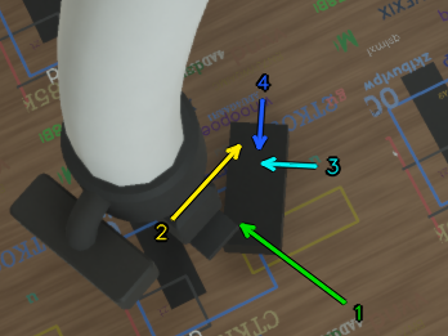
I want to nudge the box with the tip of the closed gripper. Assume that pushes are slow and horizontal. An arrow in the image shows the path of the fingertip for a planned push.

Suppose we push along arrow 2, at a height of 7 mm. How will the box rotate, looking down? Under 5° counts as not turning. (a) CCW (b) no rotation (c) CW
c
